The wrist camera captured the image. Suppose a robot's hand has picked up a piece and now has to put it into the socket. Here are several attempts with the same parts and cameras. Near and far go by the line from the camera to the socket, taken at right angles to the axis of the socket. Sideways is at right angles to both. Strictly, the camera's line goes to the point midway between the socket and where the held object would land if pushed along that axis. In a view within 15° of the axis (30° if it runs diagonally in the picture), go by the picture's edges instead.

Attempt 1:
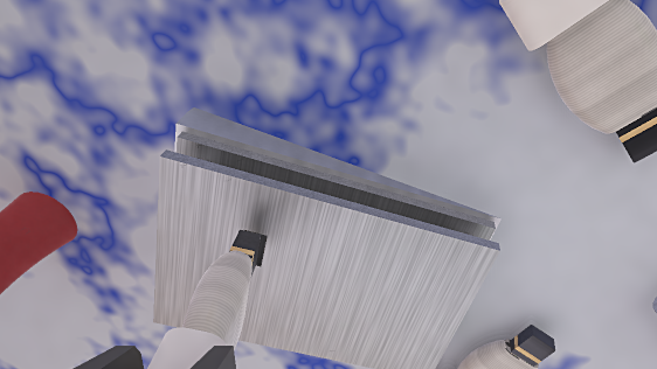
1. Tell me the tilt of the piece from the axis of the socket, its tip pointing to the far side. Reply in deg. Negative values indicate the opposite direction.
-2

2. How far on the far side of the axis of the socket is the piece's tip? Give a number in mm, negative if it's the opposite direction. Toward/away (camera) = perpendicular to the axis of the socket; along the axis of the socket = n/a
-3.5

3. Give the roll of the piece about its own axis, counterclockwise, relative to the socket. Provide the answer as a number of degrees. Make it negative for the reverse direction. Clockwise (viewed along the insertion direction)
+1

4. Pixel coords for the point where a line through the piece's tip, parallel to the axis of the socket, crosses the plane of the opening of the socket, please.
[253, 235]

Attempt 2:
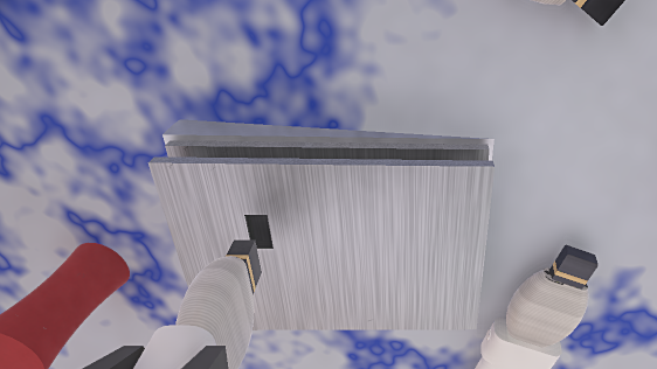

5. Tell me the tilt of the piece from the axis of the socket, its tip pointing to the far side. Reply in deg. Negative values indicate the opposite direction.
0

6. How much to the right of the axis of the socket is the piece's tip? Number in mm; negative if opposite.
0.0

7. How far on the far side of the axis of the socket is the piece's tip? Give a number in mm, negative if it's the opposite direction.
0.0

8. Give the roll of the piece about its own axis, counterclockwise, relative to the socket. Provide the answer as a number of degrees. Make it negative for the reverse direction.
0

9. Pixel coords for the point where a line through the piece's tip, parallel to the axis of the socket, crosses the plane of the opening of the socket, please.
[259, 232]

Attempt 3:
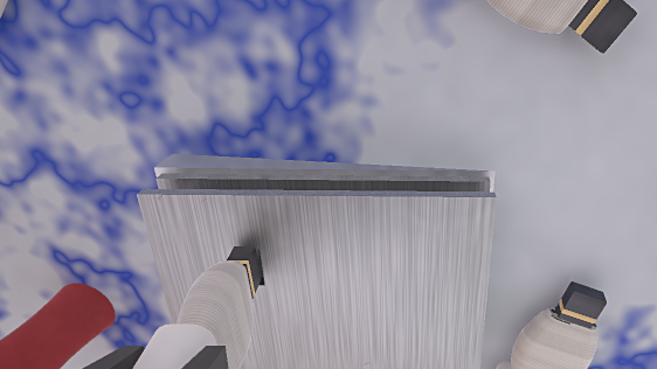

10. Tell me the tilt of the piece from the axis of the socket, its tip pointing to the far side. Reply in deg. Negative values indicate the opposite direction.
-3

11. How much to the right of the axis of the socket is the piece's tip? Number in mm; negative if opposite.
-0.9

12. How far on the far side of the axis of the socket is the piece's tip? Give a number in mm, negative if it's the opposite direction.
-1.3

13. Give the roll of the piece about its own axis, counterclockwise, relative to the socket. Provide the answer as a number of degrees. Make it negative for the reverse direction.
0

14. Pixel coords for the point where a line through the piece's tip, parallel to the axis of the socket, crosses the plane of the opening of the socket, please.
[249, 261]

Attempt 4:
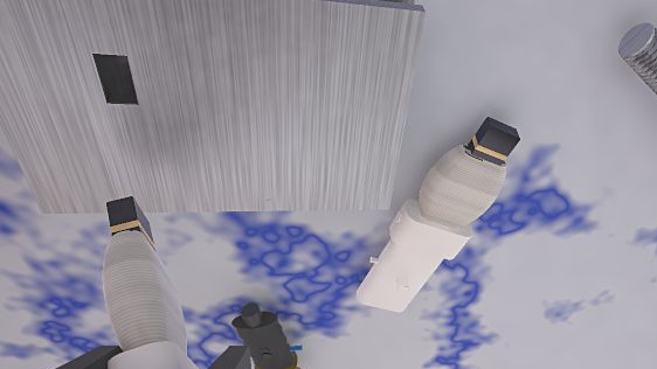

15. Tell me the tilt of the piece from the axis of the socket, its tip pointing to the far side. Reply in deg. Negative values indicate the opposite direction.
-5

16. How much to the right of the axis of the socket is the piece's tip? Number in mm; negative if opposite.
+7.1

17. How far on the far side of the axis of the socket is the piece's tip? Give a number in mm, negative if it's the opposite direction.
+17.7

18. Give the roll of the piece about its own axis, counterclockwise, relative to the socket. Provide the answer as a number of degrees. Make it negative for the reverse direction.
+7

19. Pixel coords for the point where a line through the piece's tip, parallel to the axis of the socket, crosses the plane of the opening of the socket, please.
[138, 171]

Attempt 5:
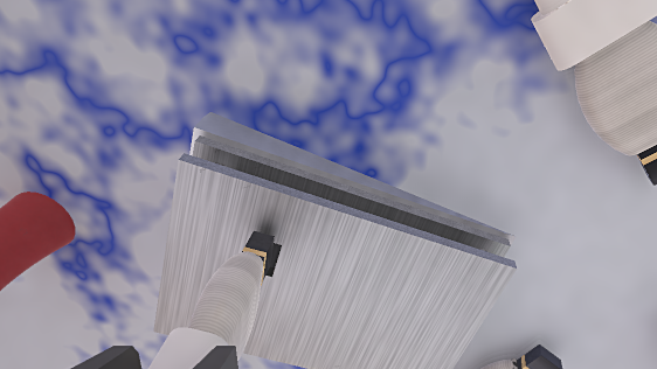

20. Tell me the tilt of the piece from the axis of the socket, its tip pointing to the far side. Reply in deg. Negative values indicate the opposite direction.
-5

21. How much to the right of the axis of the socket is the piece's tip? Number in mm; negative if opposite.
-1.2

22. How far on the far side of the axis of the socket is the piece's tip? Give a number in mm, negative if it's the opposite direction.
-2.8

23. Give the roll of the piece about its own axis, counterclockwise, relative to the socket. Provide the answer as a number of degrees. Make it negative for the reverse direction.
+5

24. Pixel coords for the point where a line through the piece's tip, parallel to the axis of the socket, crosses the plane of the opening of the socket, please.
[263, 246]

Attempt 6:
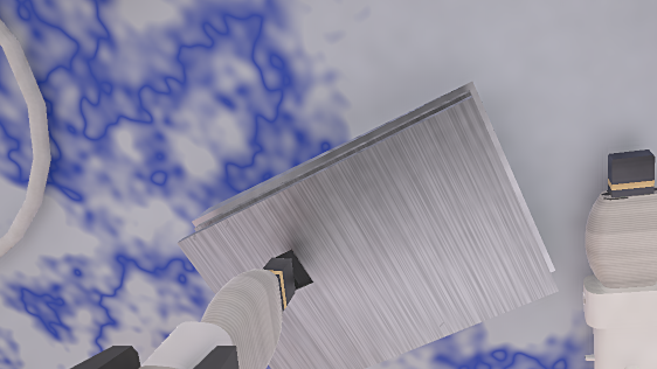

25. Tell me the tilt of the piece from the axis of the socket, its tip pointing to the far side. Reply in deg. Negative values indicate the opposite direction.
-6

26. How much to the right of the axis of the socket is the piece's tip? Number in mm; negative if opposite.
-1.2

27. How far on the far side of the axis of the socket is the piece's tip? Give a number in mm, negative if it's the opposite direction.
-0.8

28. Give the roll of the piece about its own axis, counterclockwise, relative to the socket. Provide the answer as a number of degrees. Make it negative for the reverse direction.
-28

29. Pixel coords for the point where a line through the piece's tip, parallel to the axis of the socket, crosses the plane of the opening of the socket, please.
[290, 265]

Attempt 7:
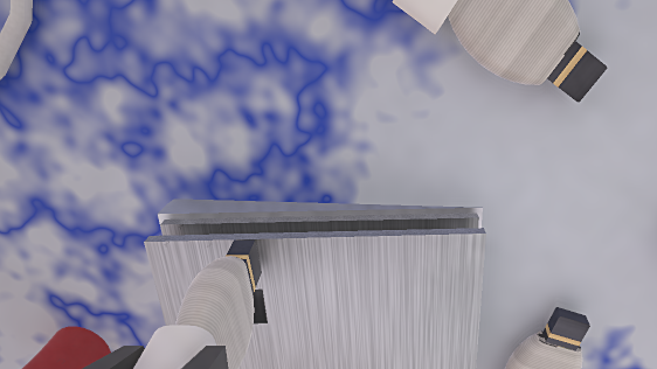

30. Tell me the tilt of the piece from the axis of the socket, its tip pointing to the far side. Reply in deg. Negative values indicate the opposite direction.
-9

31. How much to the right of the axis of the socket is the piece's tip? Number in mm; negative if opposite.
-5.1

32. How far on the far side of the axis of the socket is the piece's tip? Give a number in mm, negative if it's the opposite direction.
-12.1

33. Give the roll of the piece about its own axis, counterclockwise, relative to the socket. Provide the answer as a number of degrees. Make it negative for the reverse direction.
0

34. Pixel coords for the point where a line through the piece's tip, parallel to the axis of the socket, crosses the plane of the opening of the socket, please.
[249, 253]

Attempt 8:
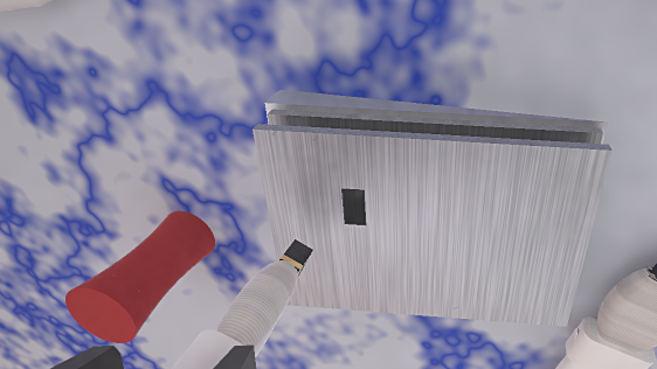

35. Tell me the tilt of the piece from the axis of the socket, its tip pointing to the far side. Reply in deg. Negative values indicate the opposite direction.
-4

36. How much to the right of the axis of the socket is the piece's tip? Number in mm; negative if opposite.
-6.3

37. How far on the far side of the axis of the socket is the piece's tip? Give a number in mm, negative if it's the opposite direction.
+9.6

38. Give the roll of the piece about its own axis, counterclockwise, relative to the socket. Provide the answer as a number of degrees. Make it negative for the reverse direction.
-29

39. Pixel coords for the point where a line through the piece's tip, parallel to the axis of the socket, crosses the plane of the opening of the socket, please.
[312, 228]
